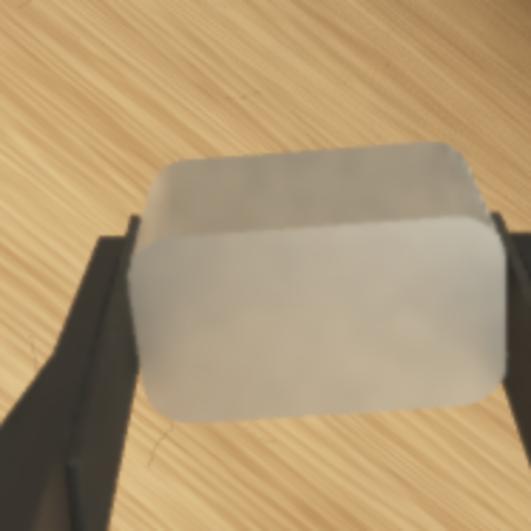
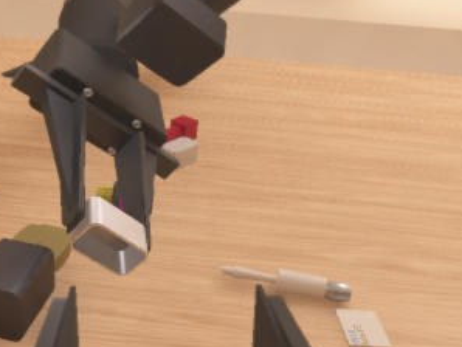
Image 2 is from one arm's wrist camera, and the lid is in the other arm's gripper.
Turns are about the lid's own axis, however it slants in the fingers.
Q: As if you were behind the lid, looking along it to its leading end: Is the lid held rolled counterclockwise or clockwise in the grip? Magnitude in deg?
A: 4° counterclockwise
